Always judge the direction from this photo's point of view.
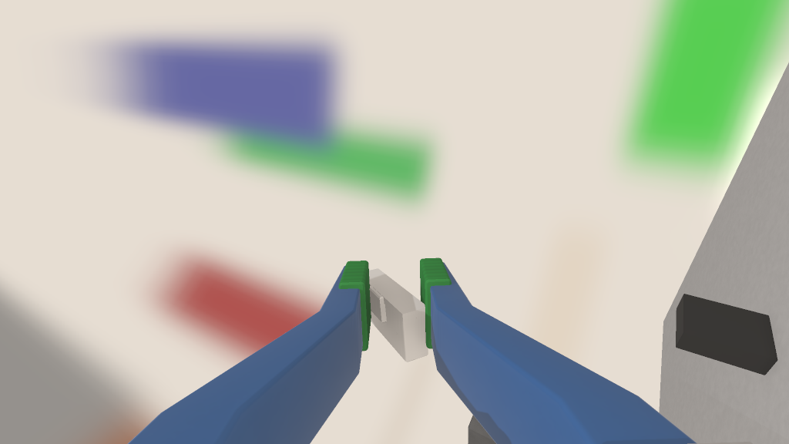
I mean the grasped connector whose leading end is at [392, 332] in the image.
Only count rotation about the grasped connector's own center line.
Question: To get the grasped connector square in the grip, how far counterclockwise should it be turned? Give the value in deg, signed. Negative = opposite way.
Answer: -24
